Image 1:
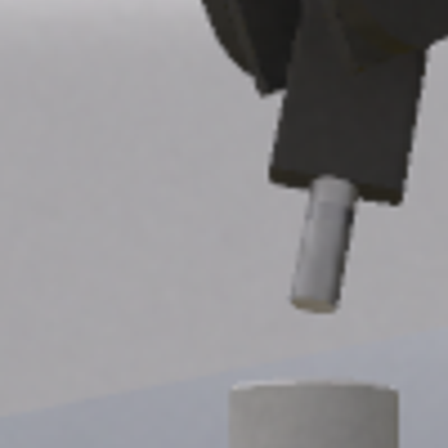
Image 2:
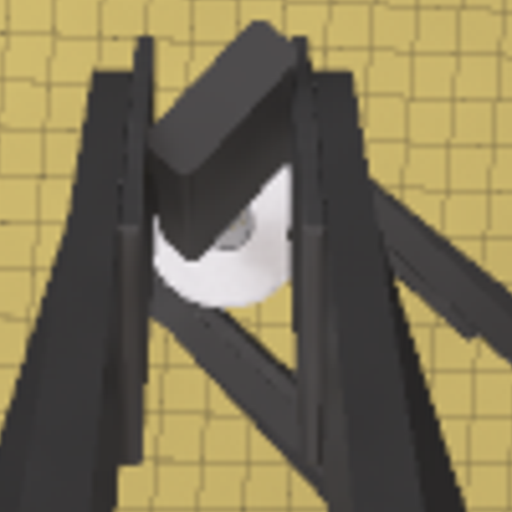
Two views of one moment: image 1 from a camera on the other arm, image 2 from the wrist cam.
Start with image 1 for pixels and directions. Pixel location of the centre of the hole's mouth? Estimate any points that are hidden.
[313, 386]
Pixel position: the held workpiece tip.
[313, 306]
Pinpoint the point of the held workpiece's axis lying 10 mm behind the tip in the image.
[337, 177]
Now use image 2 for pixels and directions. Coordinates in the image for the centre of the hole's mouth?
[226, 222]
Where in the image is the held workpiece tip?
[225, 224]
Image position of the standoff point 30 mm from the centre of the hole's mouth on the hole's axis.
[226, 235]
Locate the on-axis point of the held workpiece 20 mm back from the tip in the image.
[223, 151]
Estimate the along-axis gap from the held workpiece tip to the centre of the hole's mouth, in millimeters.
5.8
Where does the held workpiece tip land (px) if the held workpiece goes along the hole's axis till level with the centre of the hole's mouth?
[225, 221]
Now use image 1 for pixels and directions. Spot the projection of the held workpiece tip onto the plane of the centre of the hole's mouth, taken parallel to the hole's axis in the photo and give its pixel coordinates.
[313, 386]
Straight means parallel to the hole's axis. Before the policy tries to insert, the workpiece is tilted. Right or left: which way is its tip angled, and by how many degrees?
Left, 10.1 degrees
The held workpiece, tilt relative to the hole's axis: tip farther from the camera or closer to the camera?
Closer
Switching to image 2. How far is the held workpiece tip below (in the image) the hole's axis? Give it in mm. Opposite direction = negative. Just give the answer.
0.0
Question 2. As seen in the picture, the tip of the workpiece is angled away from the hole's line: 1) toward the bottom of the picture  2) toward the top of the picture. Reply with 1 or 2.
1
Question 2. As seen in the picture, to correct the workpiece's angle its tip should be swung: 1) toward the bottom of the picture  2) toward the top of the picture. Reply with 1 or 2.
2
